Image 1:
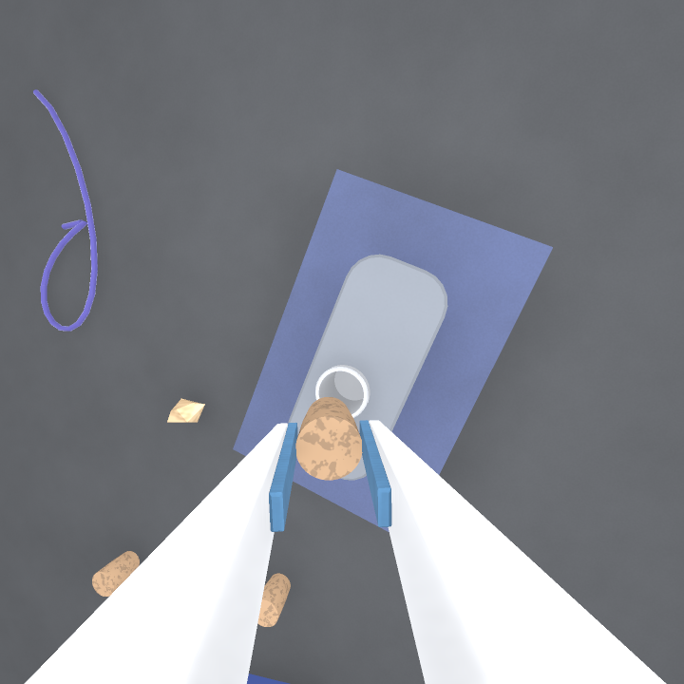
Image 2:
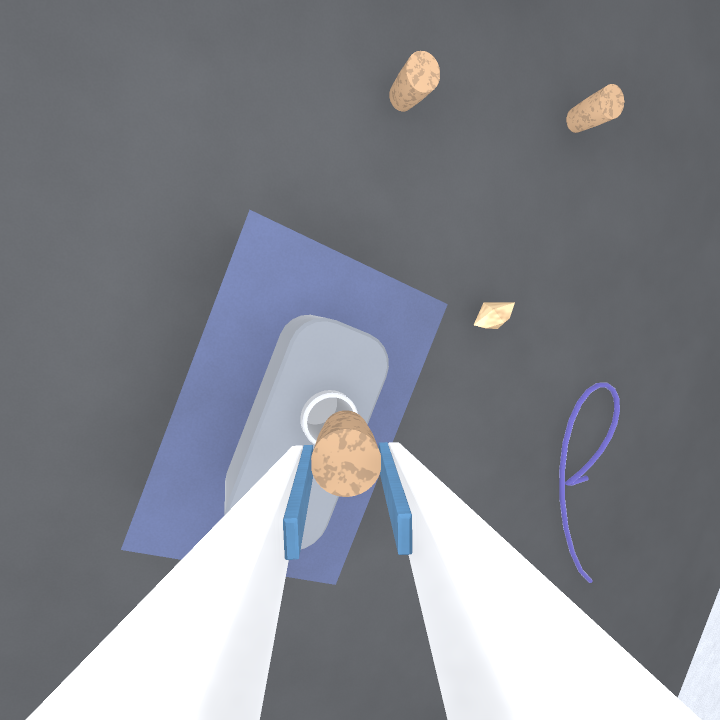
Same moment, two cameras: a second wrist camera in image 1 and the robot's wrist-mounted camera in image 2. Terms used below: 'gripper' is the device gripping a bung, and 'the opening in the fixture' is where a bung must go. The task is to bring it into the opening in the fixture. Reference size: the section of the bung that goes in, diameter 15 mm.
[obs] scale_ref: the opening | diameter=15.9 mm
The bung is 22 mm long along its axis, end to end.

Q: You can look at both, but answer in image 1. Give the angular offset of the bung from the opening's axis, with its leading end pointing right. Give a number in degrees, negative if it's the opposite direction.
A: -16
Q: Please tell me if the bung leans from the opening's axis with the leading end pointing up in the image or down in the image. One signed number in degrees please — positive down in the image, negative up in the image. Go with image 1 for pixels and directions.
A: -1
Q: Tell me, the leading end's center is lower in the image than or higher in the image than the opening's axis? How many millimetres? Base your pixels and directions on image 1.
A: 3 mm lower
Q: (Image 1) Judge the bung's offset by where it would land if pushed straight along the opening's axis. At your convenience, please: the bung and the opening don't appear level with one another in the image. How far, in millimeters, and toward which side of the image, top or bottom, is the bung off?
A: Toward the bottom, 3 mm
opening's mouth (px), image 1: (341,393)
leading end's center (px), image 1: (328,417)
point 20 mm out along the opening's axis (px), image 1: (325,409)
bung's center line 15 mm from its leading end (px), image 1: (328,437)
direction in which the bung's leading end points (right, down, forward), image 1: [-0.04, -0.14, 0.99]
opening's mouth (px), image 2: (331,421)
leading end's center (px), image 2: (345,432)
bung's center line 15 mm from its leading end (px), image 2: (346,451)
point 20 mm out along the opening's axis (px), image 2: (348,441)
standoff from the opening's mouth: 19 mm
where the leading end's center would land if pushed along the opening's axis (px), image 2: (328,413)
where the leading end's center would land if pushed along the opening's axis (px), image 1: (343,401)
